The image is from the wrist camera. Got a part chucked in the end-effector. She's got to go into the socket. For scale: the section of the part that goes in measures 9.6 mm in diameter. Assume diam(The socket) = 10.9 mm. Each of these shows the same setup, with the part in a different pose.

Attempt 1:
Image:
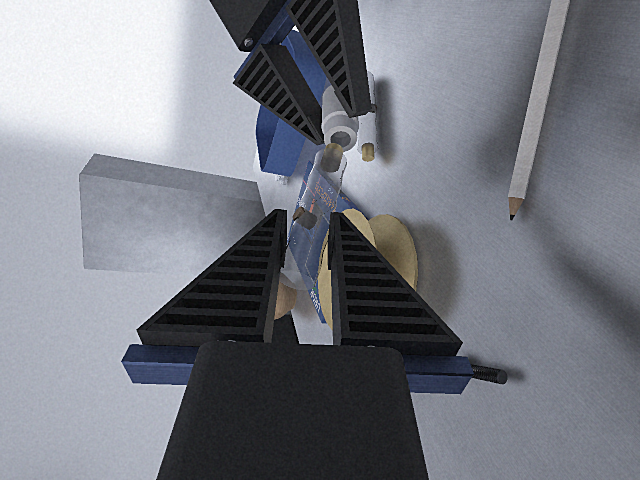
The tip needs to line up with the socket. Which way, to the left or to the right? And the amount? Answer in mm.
3.4 mm right
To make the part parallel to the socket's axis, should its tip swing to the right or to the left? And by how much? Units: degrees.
11 degrees left
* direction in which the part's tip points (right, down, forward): [0.21, -0.80, 0.56]

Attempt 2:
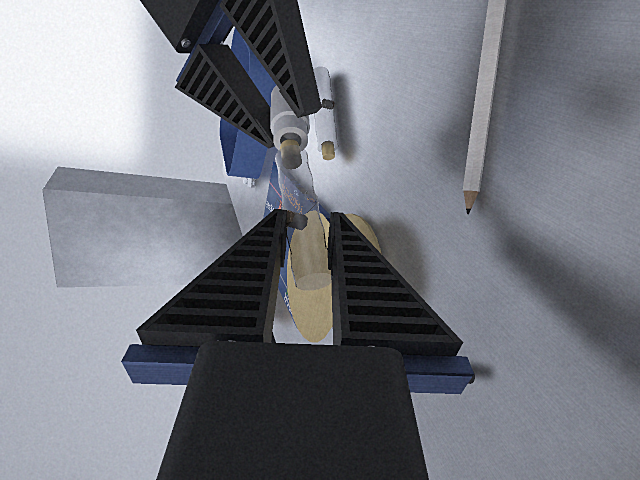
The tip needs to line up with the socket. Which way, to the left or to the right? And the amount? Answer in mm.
0.8 mm right
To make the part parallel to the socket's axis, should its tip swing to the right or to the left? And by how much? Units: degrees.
6 degrees right
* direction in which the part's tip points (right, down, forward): [-0.17, -0.83, 0.53]
